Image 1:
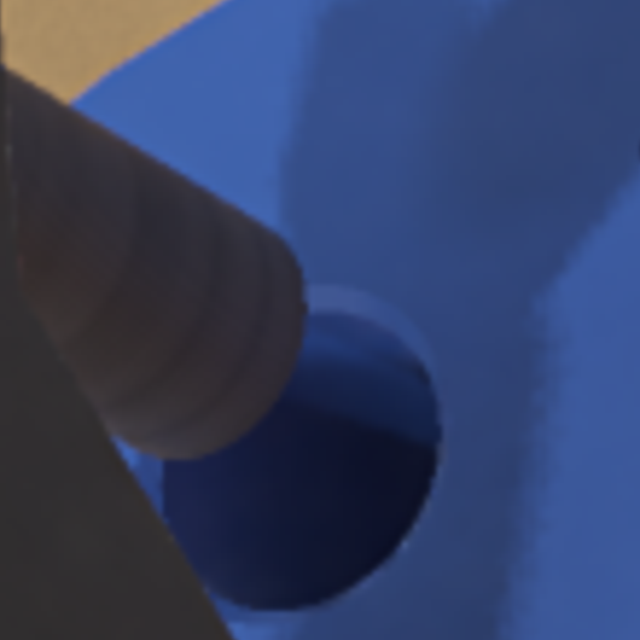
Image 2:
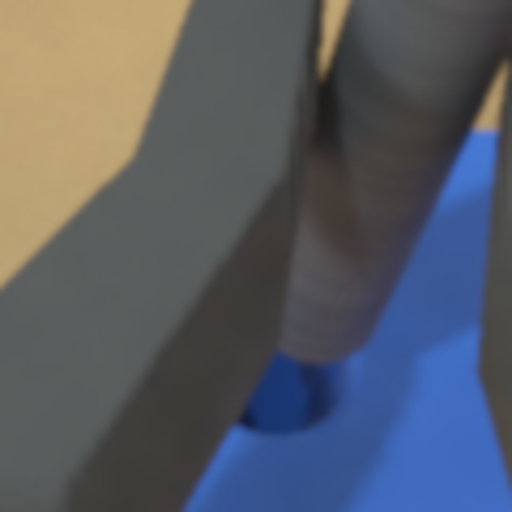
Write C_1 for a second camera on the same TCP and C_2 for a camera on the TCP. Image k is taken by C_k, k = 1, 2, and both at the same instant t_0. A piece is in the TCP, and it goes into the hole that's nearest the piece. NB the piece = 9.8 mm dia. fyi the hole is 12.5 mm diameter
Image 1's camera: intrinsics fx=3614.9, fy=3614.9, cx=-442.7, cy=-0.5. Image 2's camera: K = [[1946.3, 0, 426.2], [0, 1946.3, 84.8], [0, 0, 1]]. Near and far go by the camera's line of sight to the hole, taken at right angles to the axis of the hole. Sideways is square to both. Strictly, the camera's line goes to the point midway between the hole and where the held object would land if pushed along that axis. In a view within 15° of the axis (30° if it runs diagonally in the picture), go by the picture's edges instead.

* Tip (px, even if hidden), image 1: (217, 346)
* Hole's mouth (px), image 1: (286, 452)
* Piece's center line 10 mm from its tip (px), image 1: (51, 252)
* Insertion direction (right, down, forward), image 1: [0.65, 0.43, 0.63]
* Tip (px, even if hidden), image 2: (314, 308)
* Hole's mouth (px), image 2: (274, 355)
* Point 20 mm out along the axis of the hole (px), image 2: (339, 246)
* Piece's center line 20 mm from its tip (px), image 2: (363, 188)
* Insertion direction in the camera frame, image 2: [-0.29, 0.49, 0.82]
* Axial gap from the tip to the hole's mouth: 6.9 mm
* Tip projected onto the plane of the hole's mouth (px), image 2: (292, 343)
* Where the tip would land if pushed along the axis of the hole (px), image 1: (311, 412)

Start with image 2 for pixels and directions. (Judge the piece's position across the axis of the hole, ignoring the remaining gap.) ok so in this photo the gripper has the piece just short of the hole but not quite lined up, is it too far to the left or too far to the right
too far to the right

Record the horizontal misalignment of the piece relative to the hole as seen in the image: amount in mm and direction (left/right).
0.7 mm right
